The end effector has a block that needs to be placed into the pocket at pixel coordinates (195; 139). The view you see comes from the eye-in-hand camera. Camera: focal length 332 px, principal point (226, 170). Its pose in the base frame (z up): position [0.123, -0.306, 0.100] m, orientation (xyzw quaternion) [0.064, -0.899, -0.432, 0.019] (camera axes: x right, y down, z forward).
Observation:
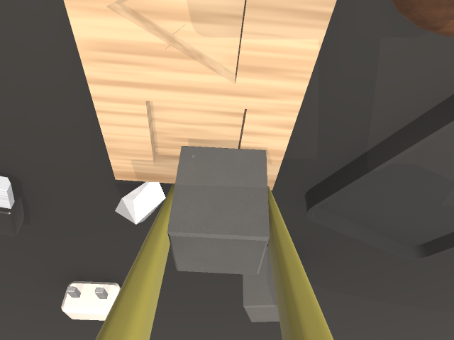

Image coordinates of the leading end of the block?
(223, 171)
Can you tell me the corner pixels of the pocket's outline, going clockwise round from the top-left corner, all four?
(145, 100), (246, 109), (235, 171), (154, 165)
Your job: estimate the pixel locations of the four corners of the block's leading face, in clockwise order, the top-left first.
(184, 145), (263, 150), (255, 193), (189, 190)
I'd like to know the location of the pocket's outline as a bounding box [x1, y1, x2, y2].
[145, 100, 246, 171]
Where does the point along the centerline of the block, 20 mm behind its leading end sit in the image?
(220, 211)
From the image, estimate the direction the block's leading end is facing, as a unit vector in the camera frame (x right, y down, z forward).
[0.04, -0.79, 0.61]
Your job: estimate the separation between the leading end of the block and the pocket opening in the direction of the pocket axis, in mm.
1.9
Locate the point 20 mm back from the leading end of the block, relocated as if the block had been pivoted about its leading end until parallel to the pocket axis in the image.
(221, 210)
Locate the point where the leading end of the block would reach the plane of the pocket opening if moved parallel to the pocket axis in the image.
(223, 168)
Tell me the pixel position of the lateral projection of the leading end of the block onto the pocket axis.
(195, 143)
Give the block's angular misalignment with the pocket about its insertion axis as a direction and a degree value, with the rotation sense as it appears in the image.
anticlockwise 3 deg
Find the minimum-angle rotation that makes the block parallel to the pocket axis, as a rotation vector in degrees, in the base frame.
[1, -1, 0]
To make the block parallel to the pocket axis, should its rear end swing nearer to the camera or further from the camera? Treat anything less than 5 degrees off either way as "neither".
neither
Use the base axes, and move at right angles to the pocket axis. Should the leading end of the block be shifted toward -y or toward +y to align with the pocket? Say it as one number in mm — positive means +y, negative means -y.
-16.4
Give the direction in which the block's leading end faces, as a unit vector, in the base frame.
[-0.02, -0.03, -1.00]
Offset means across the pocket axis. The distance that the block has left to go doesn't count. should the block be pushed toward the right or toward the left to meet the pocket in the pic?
toward the left
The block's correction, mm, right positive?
-12.3 mm
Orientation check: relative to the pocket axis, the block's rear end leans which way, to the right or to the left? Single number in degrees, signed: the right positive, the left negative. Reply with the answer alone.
-1
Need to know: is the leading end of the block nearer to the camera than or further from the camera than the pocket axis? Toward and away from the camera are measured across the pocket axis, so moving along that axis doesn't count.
further
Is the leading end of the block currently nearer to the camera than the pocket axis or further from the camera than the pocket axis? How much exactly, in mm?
17.0 mm further
